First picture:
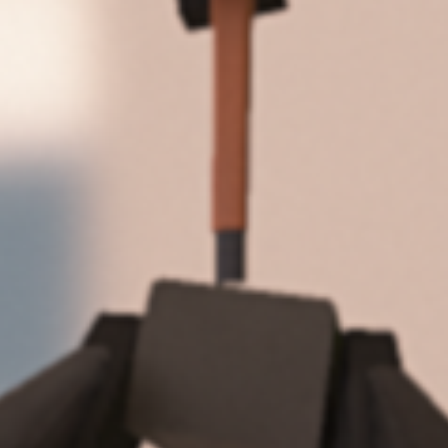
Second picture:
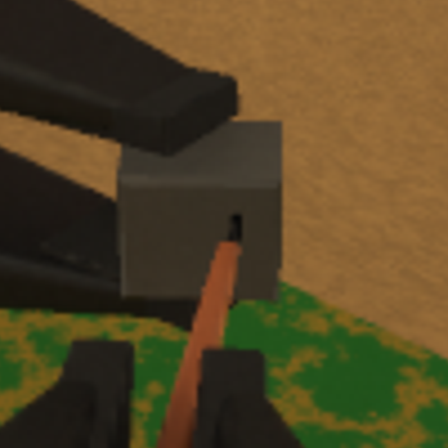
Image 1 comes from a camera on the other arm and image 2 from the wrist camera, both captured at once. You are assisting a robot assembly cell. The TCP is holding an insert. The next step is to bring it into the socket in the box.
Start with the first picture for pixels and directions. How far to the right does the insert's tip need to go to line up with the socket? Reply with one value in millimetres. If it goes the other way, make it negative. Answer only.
2.3
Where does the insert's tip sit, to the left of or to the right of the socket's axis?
Left
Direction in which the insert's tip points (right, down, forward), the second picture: [0.17, -0.27, 0.95]
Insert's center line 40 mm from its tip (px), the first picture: (233, 6)
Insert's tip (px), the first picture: (229, 283)
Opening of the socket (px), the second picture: (236, 227)
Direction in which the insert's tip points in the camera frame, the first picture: [0.00, 0.90, -0.43]
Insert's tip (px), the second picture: (234, 233)
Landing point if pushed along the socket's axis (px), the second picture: (235, 213)
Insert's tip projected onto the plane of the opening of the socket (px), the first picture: (222, 319)
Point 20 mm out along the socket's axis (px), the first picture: (266, 174)
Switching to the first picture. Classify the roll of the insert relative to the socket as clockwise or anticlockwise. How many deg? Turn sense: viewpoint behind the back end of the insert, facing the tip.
Unclear from this view: probably between 19.0° clockwise and 16.0° anticlockwise. A closer look or another angle would help.
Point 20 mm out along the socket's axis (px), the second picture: (232, 325)
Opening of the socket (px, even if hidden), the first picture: (240, 322)
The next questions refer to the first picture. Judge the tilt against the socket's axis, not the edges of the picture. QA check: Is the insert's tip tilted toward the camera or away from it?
The tip is tilted 3.6° away from the camera.
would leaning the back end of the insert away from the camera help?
yes
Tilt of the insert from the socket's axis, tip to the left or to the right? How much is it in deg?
Right, 9.9°
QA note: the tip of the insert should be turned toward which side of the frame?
Left
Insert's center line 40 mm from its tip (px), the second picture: (185, 418)
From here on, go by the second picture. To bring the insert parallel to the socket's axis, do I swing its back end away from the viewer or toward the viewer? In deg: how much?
Away, 8.8°
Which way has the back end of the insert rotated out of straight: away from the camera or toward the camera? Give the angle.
Toward the camera, 8.8°
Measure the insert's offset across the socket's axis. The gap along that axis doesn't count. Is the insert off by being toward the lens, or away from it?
Toward the lens, 2.3 mm.
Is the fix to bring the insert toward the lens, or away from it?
Away from the lens, 2.3 mm.
